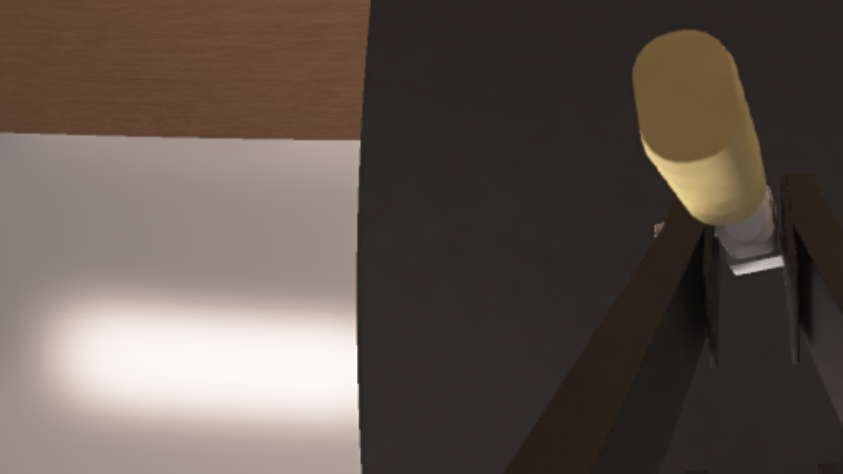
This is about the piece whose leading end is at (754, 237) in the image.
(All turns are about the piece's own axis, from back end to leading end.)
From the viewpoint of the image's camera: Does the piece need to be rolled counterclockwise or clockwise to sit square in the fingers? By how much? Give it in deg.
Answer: 8° clockwise
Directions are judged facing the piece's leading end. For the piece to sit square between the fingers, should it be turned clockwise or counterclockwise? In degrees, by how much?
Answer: 8° counterclockwise
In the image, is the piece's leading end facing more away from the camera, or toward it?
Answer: away
